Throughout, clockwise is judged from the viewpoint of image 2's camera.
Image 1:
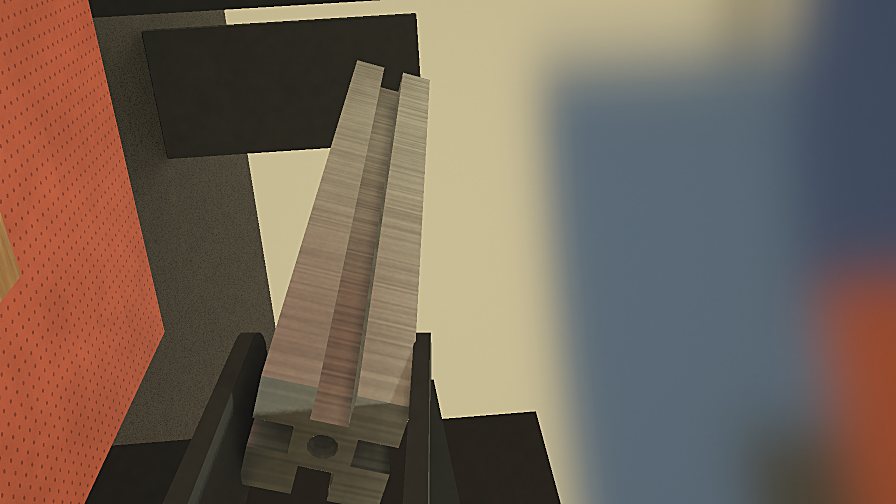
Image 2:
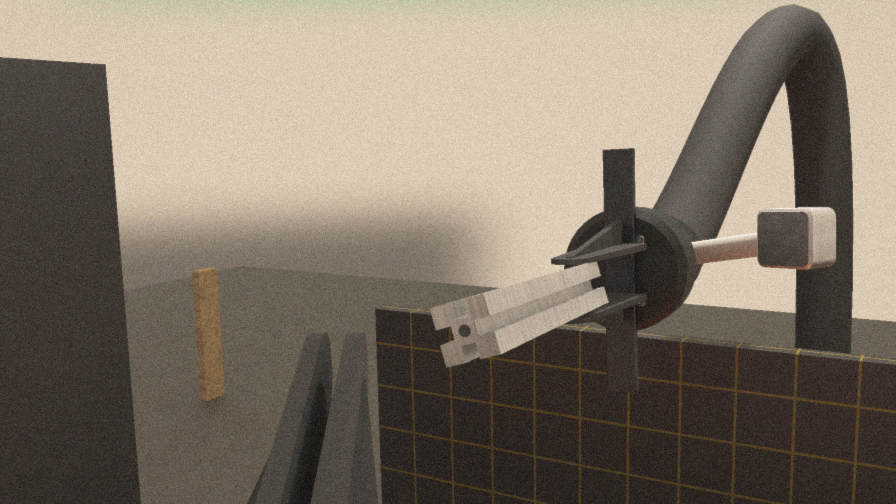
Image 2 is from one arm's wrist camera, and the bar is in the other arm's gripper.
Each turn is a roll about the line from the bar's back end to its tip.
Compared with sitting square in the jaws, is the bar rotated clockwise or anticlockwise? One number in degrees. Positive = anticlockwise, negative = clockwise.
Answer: 16
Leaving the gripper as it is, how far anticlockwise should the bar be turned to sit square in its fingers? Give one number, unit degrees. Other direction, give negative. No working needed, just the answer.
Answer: -16
